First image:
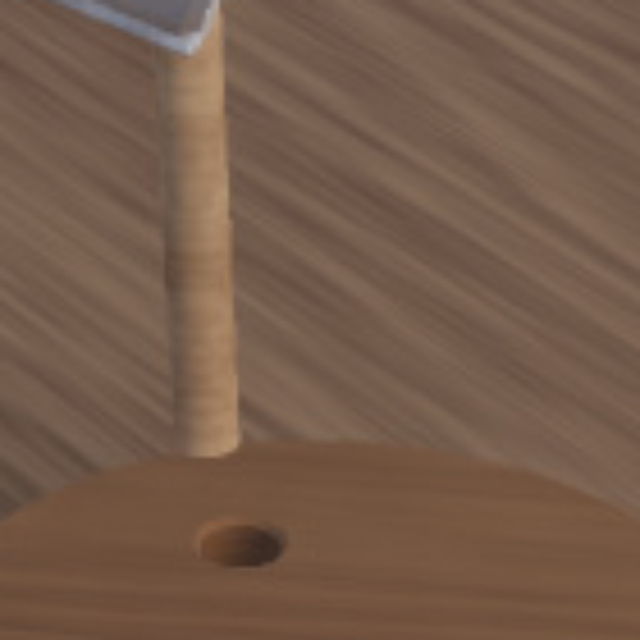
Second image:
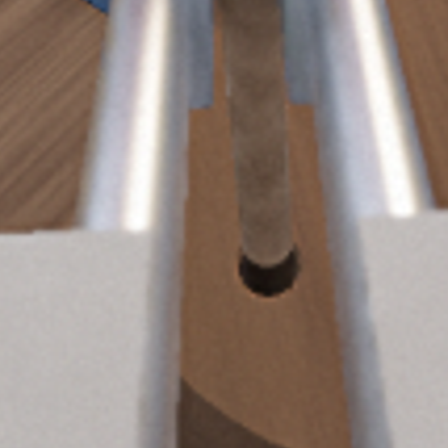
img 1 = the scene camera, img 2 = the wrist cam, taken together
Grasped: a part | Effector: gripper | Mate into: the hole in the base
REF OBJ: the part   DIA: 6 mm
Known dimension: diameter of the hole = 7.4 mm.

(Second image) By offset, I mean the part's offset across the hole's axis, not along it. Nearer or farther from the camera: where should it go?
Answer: farther
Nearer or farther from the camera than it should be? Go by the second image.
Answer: nearer
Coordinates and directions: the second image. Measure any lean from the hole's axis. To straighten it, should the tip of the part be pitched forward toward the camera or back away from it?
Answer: The tip should be pitched forward toward the camera.
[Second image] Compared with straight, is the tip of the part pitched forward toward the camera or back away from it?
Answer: The tip is pitched back away from the camera.
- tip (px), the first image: (206, 441)
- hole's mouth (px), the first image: (240, 541)
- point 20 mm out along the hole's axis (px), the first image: (240, 353)
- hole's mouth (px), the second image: (268, 265)
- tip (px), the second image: (267, 240)
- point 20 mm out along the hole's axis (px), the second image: (266, 163)
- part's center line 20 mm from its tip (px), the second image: (259, 139)
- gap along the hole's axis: 10.1 mm
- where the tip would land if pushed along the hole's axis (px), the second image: (268, 290)
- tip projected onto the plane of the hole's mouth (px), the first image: (206, 535)
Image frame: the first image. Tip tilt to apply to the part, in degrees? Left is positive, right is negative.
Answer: +2°
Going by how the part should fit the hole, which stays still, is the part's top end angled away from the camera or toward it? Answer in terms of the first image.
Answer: The top end is angled 2 degrees away from the camera.
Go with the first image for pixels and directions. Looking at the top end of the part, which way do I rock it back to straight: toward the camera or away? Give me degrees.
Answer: Toward the camera, 2°
